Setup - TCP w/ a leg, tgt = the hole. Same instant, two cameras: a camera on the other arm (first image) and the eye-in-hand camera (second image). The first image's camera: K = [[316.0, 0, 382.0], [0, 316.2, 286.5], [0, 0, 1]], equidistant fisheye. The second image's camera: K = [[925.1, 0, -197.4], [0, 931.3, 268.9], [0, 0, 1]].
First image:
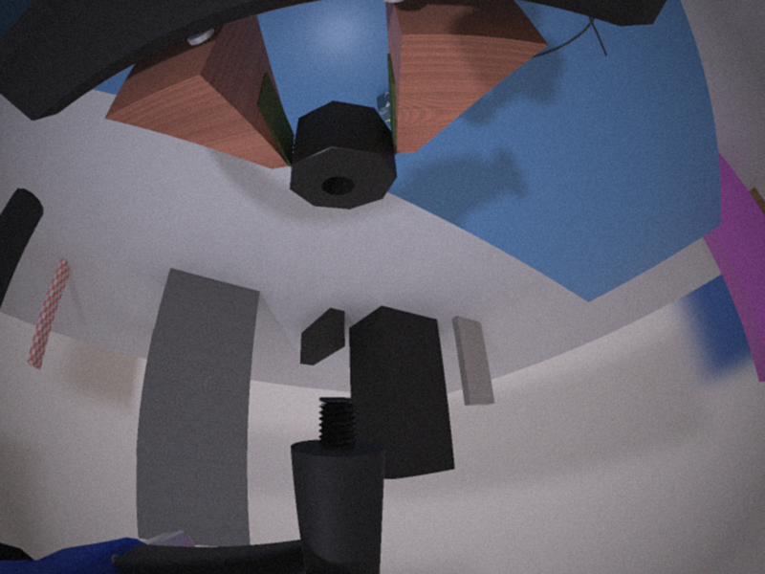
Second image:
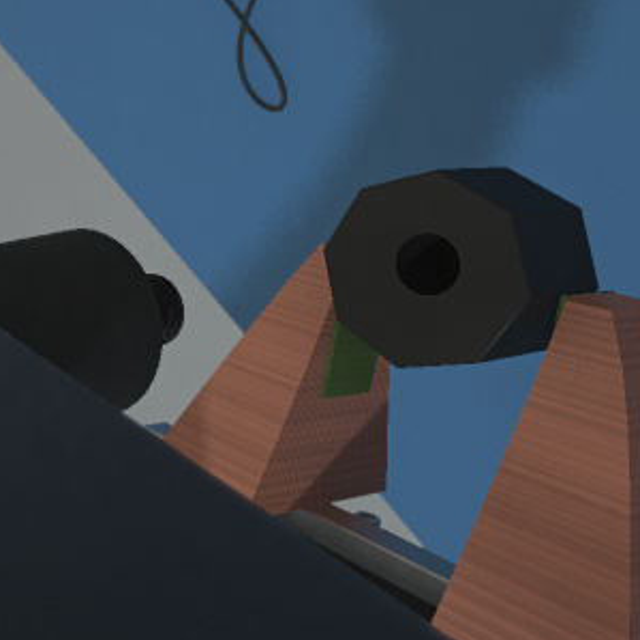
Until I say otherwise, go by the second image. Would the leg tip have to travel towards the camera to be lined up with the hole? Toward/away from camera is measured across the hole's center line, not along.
no
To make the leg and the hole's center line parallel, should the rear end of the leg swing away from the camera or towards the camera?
away
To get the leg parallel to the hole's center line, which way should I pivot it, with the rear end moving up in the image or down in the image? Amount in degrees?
3° up
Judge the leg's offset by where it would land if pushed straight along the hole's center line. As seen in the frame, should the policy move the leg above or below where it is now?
Above
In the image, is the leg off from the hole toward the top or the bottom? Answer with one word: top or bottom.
bottom
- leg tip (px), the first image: [337, 397]
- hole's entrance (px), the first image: [338, 186]
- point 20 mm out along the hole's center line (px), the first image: [338, 243]
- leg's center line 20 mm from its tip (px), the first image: [338, 472]
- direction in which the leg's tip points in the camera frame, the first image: [-0.01, -0.95, 0.30]
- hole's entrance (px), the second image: [426, 264]
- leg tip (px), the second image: [156, 308]
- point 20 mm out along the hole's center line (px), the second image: [349, 273]
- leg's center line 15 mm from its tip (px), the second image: [74, 324]
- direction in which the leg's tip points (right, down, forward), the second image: [0.88, -0.11, 0.47]
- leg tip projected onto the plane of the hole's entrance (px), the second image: [437, 275]
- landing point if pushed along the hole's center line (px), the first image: [331, 184]
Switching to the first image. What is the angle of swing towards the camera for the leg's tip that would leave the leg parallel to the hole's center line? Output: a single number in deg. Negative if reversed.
1
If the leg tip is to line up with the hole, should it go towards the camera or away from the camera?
away
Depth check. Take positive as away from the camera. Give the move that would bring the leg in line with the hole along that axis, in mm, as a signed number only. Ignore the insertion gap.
+1.0
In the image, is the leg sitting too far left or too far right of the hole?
Left
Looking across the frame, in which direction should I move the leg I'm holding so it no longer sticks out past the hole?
To the right.
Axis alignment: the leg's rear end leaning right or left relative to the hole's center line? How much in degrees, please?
3° left
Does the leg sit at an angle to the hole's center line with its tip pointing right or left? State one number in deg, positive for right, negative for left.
3
